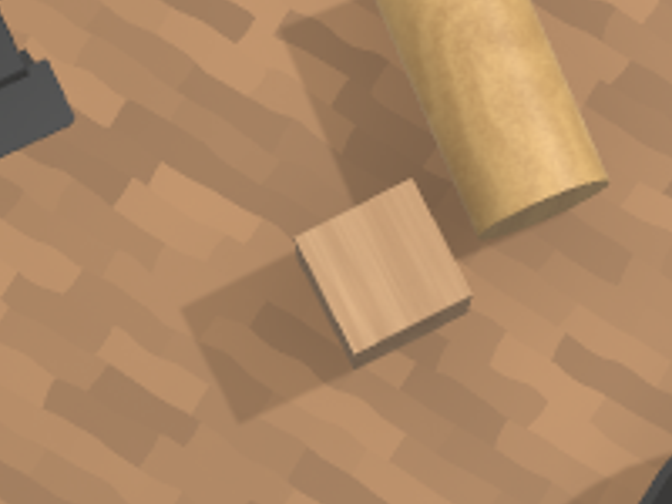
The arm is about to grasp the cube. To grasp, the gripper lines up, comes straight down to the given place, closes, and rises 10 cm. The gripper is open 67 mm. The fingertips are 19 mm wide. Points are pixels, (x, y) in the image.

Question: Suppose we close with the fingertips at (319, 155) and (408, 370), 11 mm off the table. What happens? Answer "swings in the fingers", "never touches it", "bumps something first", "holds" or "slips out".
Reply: holds
